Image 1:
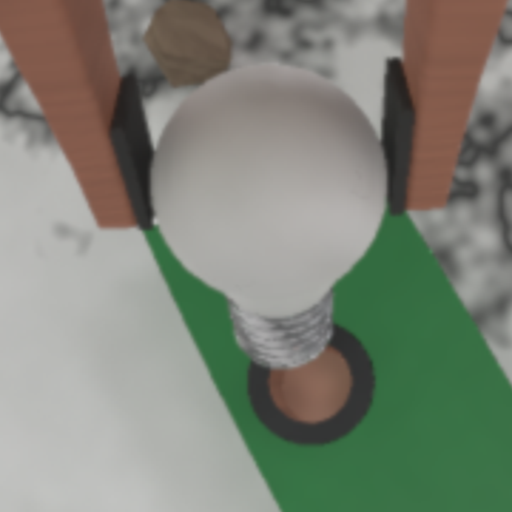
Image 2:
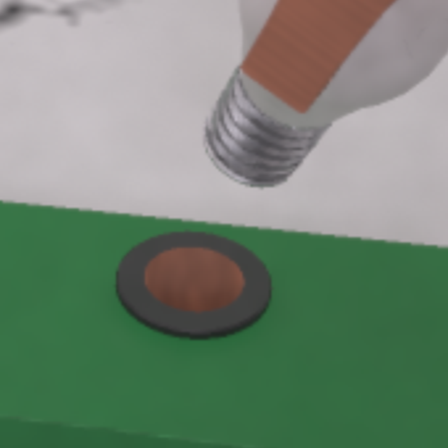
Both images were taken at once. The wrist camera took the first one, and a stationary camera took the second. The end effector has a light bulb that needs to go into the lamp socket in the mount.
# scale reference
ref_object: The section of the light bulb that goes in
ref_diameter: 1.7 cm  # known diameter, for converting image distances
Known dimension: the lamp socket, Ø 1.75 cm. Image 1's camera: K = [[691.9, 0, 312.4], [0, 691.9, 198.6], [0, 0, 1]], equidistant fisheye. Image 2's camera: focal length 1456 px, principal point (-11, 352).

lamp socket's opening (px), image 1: (309, 381)
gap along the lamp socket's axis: 31 mm
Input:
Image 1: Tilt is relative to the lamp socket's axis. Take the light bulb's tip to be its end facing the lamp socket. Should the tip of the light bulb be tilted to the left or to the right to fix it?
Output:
The tip should be tilted to the right.
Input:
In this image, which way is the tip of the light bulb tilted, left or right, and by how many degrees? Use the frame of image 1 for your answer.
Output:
Left, 5 degrees
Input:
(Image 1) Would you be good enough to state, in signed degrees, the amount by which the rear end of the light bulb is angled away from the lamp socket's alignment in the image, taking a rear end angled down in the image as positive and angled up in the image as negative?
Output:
-23°
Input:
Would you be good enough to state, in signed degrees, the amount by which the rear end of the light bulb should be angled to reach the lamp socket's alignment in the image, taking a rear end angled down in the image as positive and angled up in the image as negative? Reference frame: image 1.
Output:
+23°
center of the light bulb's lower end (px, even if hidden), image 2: (249, 146)
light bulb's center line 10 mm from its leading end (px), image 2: (274, 109)
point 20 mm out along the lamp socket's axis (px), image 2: (203, 188)
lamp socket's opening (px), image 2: (193, 278)
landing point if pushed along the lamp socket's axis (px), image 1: (306, 348)
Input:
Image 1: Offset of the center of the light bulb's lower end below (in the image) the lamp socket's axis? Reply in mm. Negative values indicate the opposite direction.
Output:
-7
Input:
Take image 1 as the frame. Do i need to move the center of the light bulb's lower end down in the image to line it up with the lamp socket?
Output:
yes
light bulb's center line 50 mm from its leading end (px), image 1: (261, 100)
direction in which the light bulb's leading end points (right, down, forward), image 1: [0.02, 0.67, 0.74]
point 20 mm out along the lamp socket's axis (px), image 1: (296, 374)
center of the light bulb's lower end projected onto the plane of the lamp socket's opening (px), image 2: (230, 293)
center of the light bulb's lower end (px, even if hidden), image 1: (283, 327)
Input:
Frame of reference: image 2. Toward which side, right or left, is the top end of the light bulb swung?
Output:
right
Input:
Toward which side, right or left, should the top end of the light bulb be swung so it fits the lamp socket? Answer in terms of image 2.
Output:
left
